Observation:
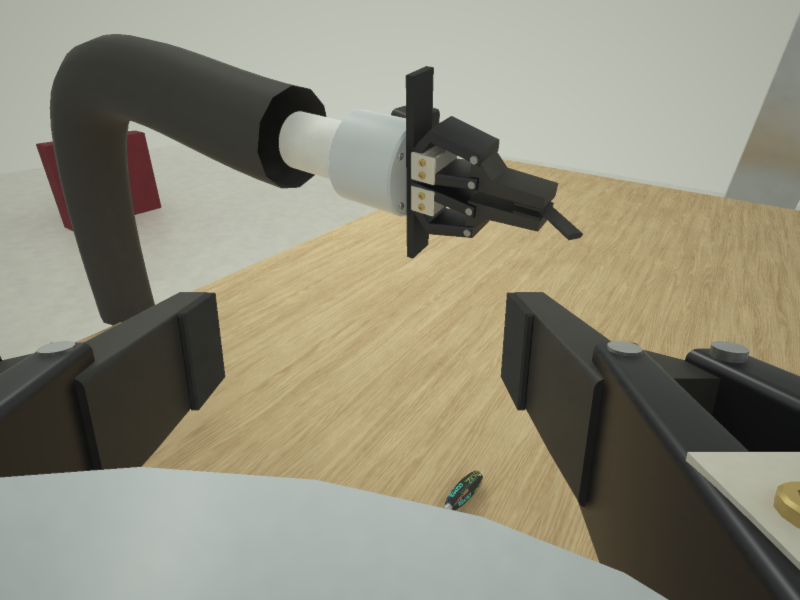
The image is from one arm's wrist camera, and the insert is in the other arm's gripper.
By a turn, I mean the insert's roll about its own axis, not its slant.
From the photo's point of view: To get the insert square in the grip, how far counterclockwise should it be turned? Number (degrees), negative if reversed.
0
